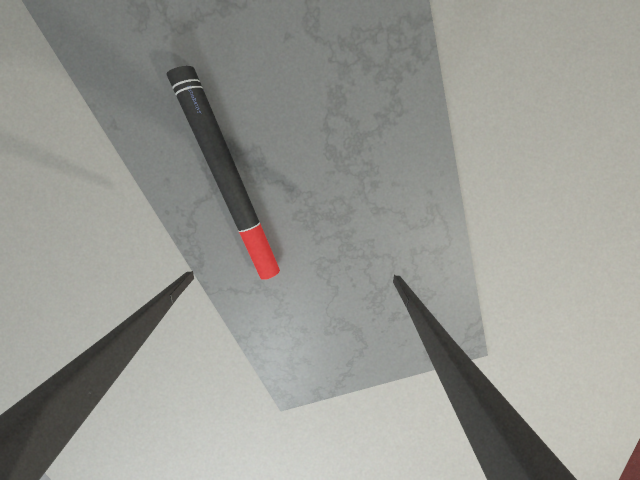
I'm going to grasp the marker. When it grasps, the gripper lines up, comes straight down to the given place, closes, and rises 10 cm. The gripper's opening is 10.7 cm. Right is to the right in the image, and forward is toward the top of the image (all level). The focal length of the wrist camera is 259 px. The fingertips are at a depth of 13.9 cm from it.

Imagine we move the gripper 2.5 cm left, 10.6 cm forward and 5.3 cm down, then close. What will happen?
A finger catches its edge, and pushes it aside.

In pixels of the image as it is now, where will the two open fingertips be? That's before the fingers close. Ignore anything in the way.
[157, 65] and [345, 72]

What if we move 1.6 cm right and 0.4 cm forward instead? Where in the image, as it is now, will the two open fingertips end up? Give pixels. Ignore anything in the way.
[223, 267] and [424, 270]

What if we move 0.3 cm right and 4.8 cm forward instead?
[180, 182] and [409, 188]
